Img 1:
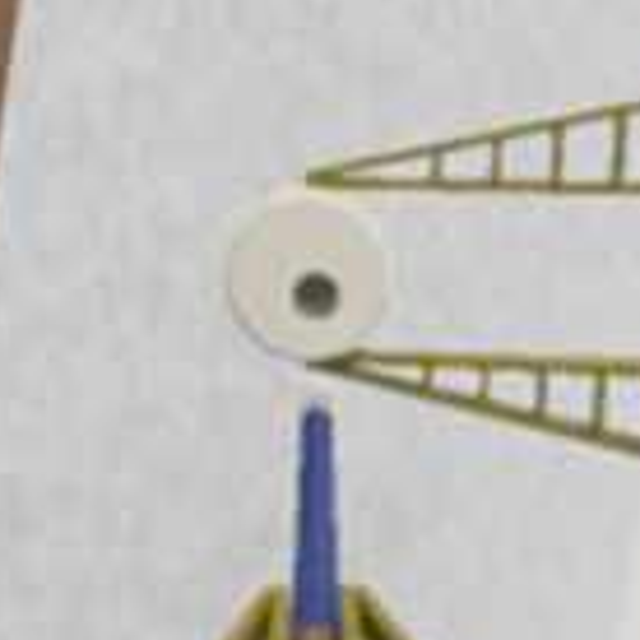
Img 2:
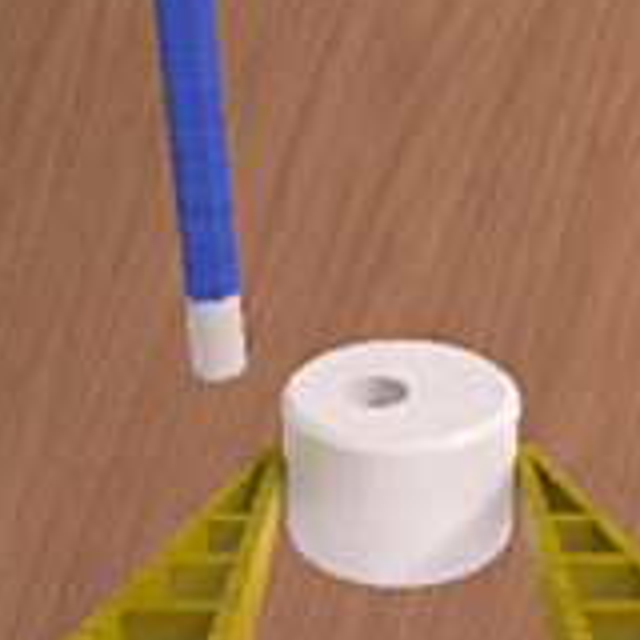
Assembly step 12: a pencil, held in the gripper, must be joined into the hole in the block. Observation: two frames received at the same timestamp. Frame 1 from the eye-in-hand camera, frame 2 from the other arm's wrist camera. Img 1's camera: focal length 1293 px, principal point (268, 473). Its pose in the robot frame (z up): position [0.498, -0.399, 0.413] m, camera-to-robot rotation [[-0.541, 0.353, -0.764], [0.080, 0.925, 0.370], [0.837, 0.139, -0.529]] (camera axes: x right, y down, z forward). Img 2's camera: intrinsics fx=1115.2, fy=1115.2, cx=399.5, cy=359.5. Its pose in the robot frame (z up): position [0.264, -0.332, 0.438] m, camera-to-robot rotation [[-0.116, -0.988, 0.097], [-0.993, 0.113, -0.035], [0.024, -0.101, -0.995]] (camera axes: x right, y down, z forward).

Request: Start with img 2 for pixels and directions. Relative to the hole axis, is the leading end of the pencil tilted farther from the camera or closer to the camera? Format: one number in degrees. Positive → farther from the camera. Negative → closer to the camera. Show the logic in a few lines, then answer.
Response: If it were straight, the pencil would be seen about 64° from end-on
It's seen about 65° from end-on
Its back end leans 65 - 64 = 1° farther from the camera, so its leading end points closer to the camera
So: -1

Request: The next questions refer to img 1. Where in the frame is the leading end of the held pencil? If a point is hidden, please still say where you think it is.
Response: (316, 406)

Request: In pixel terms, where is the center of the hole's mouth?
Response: (315, 296)

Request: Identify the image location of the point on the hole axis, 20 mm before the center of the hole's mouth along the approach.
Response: (316, 313)

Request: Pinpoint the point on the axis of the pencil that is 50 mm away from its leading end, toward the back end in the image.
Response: (316, 482)

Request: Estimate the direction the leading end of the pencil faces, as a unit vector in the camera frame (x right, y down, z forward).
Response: [0.04, -0.31, 0.95]

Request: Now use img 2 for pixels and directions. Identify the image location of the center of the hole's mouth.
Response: (375, 391)

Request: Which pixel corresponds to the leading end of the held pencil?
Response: (220, 372)

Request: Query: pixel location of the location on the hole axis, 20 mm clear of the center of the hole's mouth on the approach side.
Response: (374, 264)

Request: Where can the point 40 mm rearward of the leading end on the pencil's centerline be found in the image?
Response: (192, 96)

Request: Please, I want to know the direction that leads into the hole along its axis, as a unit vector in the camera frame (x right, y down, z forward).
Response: [0.00, 0.90, 0.43]

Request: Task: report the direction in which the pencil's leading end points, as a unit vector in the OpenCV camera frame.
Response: [0.02, 0.90, 0.43]

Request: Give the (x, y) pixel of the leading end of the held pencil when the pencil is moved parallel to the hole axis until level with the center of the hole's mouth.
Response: (221, 393)

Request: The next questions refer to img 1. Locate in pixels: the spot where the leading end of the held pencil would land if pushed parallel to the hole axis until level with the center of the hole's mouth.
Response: (316, 402)
